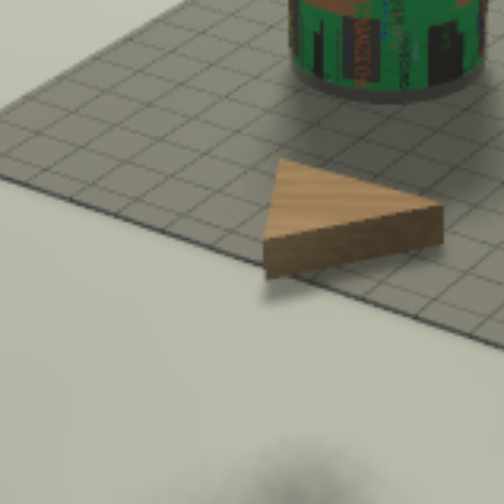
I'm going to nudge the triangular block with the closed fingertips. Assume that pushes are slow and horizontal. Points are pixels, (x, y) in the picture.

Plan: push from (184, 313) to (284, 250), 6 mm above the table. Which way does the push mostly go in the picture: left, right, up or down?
right

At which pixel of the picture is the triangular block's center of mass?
(329, 219)

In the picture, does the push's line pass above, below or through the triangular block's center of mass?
Through it

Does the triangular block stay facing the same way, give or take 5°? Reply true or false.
true
